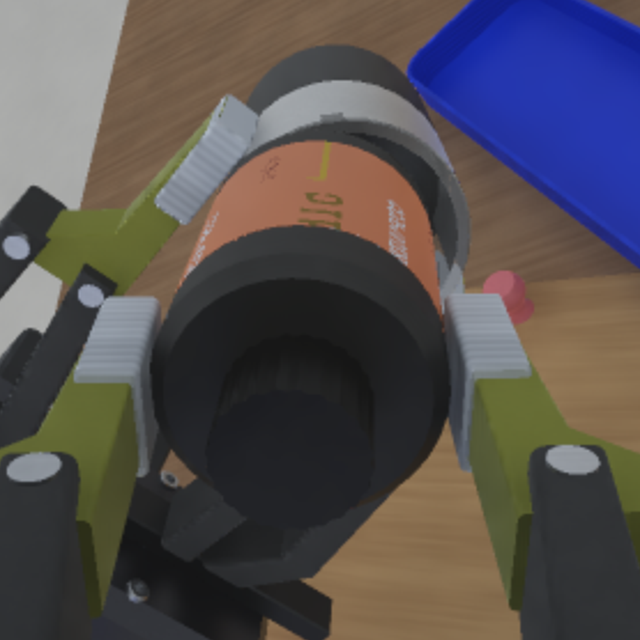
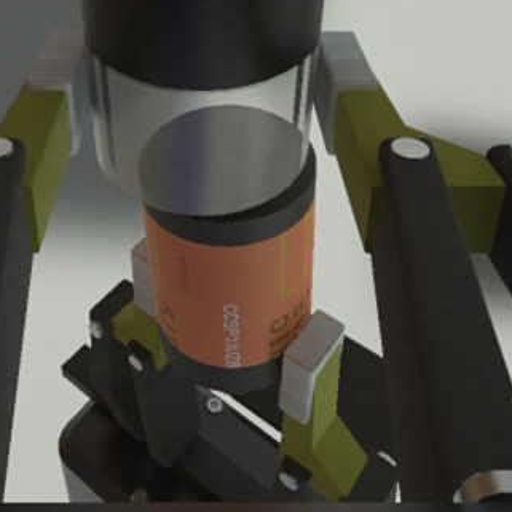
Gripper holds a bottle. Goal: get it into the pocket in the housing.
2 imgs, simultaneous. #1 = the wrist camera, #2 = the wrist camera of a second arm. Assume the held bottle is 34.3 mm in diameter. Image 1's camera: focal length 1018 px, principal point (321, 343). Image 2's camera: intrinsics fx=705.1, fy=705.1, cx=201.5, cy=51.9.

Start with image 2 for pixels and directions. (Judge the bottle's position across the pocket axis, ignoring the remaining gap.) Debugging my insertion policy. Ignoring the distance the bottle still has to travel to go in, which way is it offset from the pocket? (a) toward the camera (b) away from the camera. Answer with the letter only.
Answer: a
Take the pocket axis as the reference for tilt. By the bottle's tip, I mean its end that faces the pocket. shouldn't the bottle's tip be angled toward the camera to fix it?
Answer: yes
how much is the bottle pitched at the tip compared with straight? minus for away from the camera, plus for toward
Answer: -3°
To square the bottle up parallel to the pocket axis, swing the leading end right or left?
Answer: right
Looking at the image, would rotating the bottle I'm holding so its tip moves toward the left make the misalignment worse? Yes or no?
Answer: Yes
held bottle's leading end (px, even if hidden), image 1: (320, 233)
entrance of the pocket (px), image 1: (346, 241)
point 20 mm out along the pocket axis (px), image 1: (352, 293)
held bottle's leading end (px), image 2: (226, 150)
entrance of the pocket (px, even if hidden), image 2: (202, 139)
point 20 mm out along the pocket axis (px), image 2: (202, 213)
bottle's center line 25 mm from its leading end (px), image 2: (230, 244)
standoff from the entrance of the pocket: 2.1 mm
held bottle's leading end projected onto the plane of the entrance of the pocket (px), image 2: (226, 142)
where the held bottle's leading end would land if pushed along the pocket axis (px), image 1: (320, 229)
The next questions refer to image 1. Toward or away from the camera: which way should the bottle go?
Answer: Away from the camera
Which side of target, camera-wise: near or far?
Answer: Near.
